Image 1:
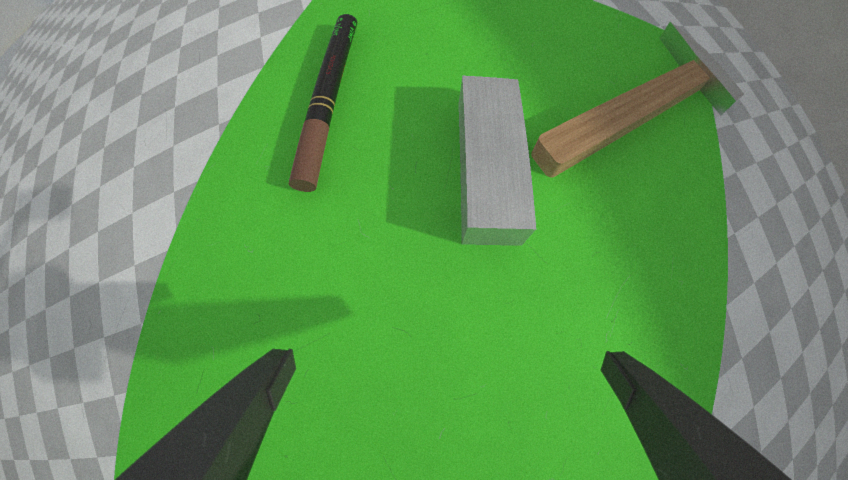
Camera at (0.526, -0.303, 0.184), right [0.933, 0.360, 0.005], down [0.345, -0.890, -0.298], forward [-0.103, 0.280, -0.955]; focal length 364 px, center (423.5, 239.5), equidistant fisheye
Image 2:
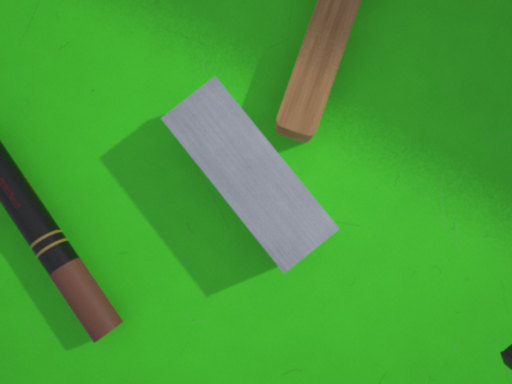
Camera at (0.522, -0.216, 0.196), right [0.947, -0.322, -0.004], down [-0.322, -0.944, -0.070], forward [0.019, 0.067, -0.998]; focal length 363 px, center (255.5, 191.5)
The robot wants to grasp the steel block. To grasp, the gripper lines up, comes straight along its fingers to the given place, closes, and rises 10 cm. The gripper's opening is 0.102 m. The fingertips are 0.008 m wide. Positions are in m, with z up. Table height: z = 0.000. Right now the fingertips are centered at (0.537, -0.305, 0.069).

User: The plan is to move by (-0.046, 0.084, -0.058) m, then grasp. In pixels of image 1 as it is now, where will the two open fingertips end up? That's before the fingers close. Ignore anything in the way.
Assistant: (324, 175) and (510, 179)

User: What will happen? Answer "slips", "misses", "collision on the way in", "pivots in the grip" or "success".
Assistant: collision on the way in

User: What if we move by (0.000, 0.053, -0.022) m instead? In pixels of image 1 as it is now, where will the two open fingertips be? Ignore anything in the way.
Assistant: (366, 235) and (606, 241)

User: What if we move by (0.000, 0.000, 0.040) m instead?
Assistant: (235, 359) and (676, 359)
